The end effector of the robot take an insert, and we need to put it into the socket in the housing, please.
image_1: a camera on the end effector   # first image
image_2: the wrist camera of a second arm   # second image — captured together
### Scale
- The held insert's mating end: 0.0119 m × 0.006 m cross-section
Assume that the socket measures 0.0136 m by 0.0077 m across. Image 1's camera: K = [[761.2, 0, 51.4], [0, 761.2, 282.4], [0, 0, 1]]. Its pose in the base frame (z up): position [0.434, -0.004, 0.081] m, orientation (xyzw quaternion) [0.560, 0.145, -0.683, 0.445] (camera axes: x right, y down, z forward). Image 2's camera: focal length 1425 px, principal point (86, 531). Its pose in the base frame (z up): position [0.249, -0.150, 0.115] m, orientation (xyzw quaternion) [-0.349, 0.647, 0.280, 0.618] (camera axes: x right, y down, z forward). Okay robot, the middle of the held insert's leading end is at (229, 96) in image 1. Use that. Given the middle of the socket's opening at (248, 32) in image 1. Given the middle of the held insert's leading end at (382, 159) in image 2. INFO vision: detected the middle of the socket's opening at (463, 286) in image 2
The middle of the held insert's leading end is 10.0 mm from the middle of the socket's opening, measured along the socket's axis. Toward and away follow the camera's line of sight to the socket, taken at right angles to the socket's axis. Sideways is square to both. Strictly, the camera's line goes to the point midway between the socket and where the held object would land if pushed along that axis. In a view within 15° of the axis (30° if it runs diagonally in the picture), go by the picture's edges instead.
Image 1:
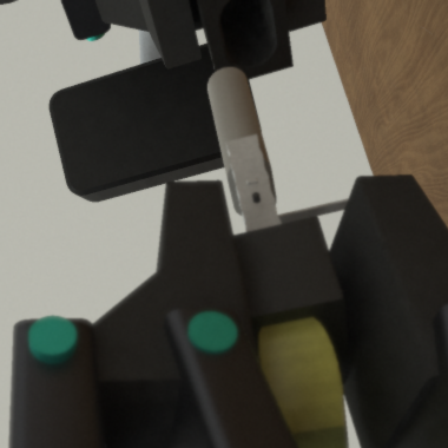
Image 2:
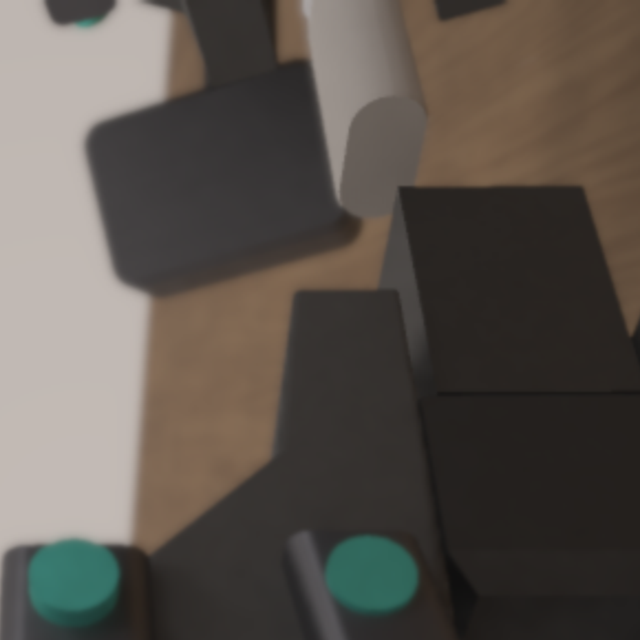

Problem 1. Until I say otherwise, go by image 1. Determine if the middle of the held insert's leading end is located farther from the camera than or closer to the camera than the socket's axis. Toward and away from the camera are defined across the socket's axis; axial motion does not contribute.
farther

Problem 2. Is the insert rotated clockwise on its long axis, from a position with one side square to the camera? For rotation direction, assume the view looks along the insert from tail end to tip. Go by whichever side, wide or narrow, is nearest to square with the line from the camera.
yes

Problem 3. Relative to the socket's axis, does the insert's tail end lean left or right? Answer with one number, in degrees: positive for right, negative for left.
-1

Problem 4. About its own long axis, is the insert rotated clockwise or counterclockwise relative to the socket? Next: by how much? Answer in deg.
0 degrees

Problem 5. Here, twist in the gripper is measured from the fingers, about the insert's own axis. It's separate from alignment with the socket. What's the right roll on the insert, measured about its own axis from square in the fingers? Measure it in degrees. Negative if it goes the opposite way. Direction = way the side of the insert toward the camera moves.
-17
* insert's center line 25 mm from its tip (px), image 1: (257, 209)
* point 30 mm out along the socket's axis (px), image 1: (289, 156)
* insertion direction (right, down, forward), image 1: [-0.02, -0.77, 0.64]
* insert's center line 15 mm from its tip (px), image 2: (356, 42)
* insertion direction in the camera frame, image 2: [-0.01, 0.80, -0.60]
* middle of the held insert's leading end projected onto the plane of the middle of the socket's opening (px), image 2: (398, 249)
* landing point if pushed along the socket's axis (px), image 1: (219, 59)
